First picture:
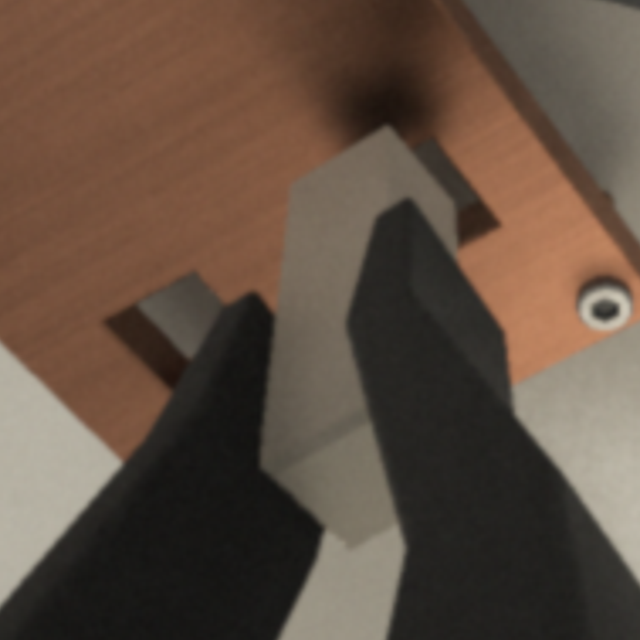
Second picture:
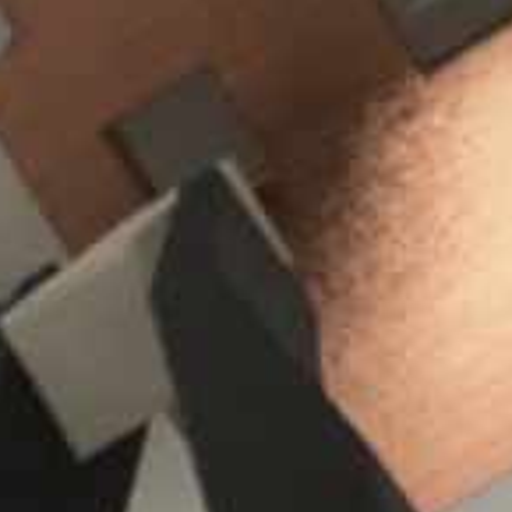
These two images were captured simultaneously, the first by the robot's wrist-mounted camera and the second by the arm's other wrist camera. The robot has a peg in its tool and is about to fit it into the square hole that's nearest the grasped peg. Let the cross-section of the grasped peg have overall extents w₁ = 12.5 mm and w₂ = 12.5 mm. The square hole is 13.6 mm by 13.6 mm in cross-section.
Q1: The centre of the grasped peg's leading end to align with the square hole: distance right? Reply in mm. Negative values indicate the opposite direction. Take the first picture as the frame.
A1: 5.0
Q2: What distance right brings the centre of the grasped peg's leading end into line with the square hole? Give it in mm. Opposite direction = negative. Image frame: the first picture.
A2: 5.0
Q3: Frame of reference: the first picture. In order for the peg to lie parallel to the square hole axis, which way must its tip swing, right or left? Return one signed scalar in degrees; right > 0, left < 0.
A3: 5
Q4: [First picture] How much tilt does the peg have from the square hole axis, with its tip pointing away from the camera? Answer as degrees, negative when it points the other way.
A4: -1
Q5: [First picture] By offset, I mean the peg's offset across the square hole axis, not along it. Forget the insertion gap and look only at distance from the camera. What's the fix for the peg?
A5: Move it away from the camera.
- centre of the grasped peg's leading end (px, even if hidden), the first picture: (373, 188)
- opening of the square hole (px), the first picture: (416, 210)
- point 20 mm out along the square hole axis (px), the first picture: (401, 329)
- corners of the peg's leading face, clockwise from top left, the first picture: (303, 179), (386, 129), (442, 196), (361, 244)
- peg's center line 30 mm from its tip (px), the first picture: (369, 395)
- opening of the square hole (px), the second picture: (185, 151)
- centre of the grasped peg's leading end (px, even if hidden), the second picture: (212, 236)
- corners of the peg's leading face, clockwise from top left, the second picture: (144, 218), (228, 166), (281, 254), (196, 306)
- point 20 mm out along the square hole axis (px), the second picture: (154, 192)
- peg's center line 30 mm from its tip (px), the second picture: (134, 318)
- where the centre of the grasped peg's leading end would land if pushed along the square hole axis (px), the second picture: (220, 220)
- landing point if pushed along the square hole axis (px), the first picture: (379, 154)
